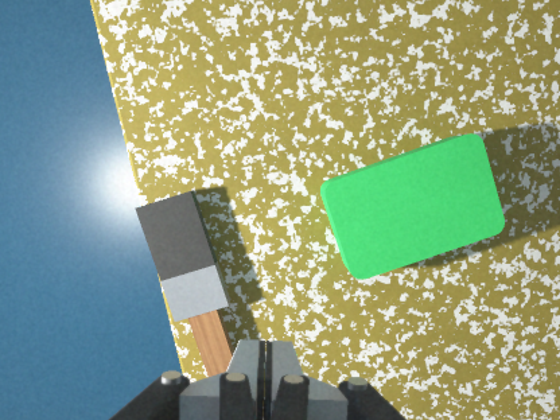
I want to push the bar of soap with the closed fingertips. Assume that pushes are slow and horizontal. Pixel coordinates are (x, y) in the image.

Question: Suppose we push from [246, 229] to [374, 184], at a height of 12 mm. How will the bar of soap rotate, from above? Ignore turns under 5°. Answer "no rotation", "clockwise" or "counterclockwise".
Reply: clockwise
